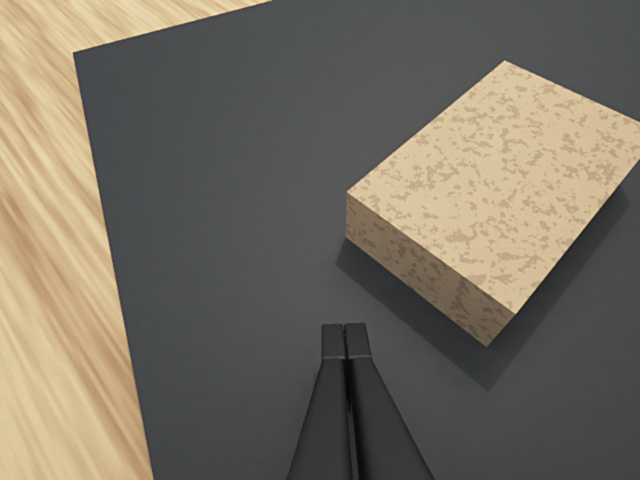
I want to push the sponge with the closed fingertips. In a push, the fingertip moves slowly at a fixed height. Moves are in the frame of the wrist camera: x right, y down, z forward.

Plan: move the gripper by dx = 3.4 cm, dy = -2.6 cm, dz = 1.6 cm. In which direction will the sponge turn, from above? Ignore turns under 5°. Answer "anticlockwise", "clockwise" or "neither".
neither

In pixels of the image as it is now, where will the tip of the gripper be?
(442, 260)

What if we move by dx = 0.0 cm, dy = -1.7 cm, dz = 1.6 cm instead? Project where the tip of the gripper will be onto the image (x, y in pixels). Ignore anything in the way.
(341, 287)

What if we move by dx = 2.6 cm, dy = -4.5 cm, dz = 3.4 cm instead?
(407, 208)
